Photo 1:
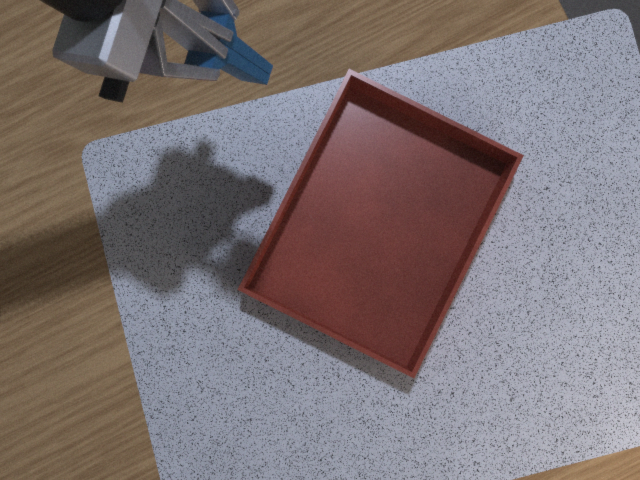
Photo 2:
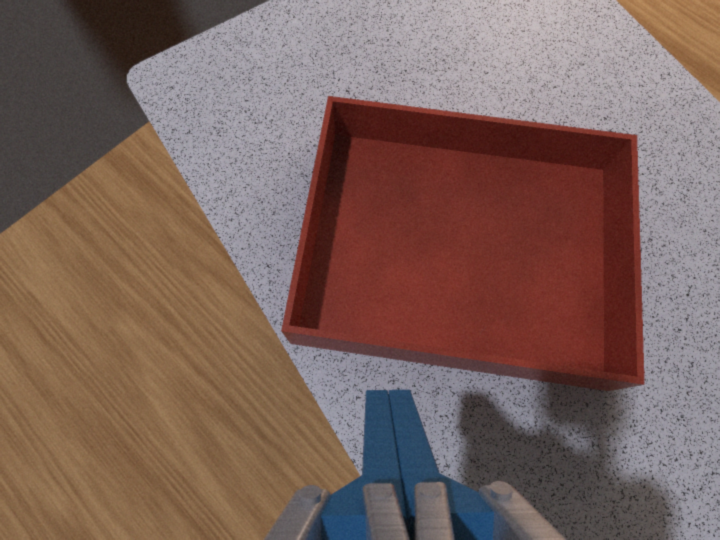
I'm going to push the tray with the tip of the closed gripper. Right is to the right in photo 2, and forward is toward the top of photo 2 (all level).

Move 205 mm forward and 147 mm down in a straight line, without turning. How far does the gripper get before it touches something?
About 245 mm
